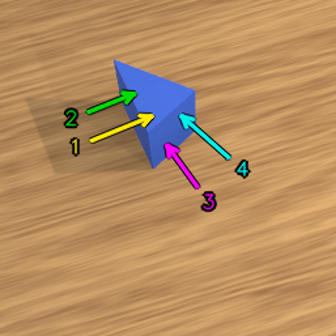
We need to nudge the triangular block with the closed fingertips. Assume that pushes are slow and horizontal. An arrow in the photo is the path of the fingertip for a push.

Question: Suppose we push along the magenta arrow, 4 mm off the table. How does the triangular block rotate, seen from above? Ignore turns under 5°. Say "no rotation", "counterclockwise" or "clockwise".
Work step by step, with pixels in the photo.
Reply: The push goes from [197, 186] to [167, 145].
In the photo, it goes mostly up.
The center of mass is at [154, 114]. Projected to the push's height, it's at [156, 129].
The push's line passes through the center of mass.
Pushing up, through the center of mass, slides it with almost no turn.
Answer: no rotation
